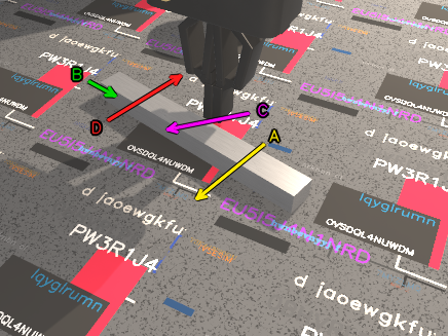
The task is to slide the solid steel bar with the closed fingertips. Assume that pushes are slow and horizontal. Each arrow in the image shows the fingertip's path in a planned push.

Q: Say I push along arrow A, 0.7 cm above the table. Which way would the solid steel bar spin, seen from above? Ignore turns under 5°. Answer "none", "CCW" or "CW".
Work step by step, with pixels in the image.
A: The push goes from (263, 144) to (197, 198).
In the image, it goes mostly left.
The center of mass is at (195, 134).
The push's line passes below the center of mass.
Pushing left, below the center of mass, turns it clockwise.
Answer: CW
